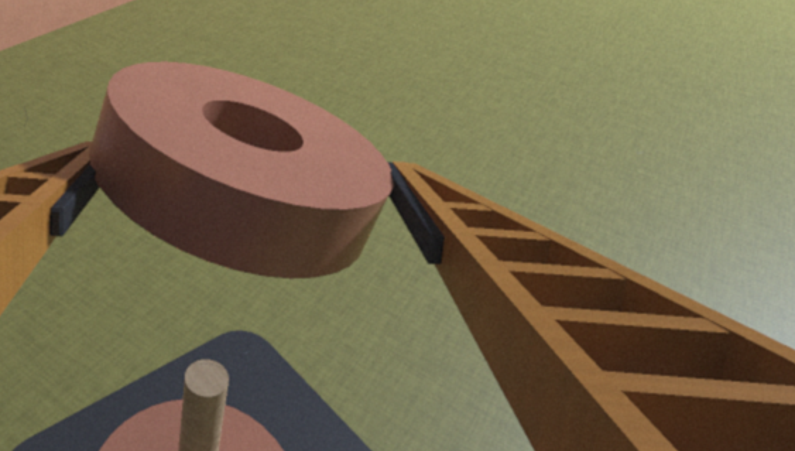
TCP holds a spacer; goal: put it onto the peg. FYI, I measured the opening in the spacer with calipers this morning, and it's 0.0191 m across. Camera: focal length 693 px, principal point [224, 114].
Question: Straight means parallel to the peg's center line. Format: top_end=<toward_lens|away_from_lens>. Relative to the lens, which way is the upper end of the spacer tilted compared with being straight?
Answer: top_end=away_from_lens
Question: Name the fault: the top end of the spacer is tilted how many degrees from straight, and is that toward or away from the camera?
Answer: 10 degrees away from the camera
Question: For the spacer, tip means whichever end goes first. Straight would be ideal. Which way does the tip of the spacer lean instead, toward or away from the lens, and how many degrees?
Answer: Toward the lens, 10°
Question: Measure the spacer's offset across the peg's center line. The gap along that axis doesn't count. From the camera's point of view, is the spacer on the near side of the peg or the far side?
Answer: The far side.
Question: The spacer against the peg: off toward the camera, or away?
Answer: away
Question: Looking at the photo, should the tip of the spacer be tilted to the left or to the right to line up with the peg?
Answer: To the right.
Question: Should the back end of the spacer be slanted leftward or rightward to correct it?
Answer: It should be slanted leftward.
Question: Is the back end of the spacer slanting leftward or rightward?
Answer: It slants rightward.
